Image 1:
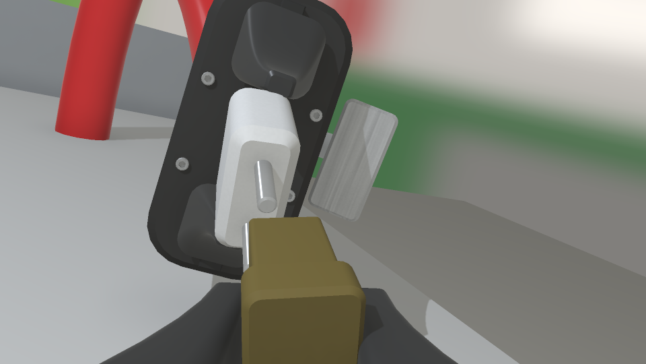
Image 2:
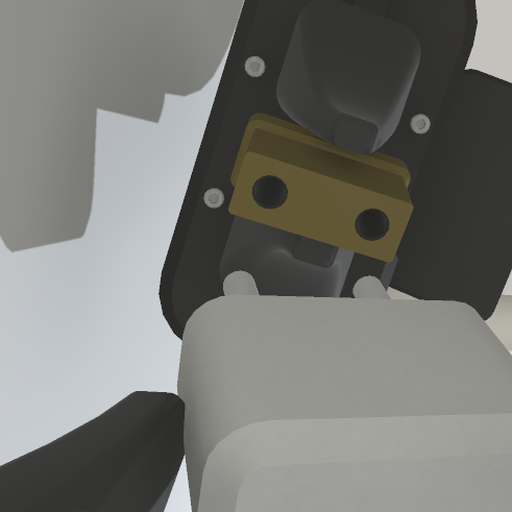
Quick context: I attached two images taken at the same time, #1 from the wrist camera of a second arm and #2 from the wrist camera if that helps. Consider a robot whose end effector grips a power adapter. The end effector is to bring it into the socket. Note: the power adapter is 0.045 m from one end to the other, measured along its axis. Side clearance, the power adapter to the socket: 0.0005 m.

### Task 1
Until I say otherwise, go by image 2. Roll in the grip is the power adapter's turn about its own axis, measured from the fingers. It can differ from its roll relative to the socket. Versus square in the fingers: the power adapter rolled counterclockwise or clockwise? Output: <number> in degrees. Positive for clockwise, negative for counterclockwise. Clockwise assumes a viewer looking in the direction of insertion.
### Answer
10
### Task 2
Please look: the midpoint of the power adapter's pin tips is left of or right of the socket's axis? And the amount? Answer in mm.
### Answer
2.6 mm left
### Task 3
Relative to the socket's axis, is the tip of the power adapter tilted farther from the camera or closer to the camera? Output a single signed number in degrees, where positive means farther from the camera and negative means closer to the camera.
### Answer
-5
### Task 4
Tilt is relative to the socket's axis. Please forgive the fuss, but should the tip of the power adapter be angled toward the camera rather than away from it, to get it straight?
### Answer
No
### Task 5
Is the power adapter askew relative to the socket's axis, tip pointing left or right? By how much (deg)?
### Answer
13 degrees left
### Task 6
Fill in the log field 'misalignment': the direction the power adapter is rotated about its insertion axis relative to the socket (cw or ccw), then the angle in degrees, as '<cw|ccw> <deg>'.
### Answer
ccw 9
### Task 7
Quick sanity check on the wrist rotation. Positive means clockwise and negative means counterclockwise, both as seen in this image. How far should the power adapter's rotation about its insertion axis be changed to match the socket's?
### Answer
9°
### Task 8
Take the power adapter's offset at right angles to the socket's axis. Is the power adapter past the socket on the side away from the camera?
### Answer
Yes
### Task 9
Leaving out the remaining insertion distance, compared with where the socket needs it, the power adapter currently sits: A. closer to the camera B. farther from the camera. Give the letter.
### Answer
B
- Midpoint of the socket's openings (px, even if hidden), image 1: (283, 299)
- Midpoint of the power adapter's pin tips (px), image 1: (259, 240)
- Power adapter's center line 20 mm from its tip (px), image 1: (255, 190)
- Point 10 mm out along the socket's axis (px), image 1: (279, 271)
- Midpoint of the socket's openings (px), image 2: (321, 208)
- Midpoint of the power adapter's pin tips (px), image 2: (304, 285)
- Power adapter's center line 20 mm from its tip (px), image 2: (339, 363)
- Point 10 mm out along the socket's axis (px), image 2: (321, 228)
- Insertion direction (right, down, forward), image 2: [-0.08, -0.35, 0.93]
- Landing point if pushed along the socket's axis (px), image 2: (306, 220)
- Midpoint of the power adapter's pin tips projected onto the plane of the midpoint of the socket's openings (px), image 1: (267, 309)
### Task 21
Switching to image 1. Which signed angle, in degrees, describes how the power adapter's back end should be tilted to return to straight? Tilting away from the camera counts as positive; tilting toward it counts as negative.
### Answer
+14°
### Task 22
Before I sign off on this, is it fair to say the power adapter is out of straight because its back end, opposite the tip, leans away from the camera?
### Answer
No
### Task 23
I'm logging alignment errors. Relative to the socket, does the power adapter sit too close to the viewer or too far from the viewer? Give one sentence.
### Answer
It sits too far from the viewer.
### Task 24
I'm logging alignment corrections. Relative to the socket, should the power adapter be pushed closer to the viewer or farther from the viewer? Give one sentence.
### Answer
It should be pushed closer to the viewer.
